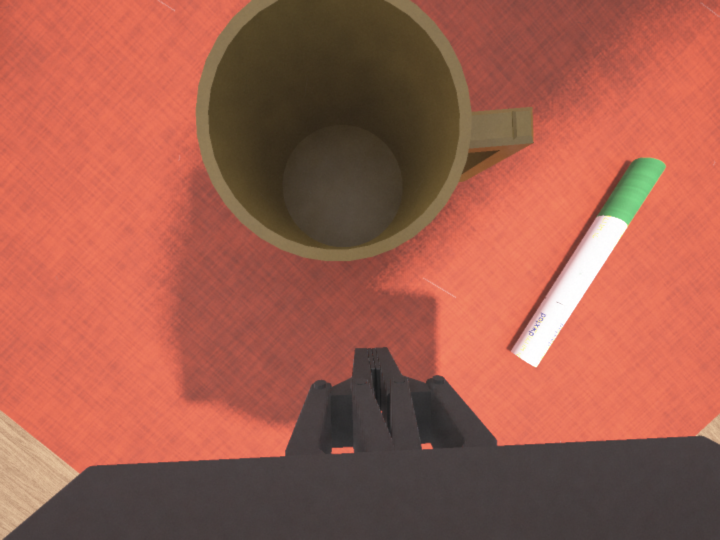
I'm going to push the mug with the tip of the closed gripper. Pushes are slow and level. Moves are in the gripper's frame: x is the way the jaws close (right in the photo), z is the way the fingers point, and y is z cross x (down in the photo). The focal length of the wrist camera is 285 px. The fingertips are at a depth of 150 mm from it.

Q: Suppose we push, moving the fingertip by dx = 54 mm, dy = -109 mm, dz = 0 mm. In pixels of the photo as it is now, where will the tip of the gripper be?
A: [475, 151]

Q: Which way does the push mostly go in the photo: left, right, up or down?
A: up

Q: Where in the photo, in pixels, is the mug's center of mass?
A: [354, 170]

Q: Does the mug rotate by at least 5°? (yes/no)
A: yes
